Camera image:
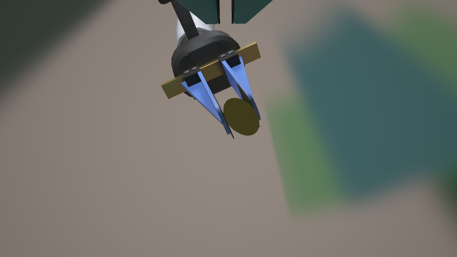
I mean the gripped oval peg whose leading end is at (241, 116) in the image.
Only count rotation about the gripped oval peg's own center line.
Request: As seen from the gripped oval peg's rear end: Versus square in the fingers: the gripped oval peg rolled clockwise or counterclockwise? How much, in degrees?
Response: Clockwise, 17 degrees

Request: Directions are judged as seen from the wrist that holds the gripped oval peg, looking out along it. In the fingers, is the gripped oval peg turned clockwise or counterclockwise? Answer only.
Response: Clockwise
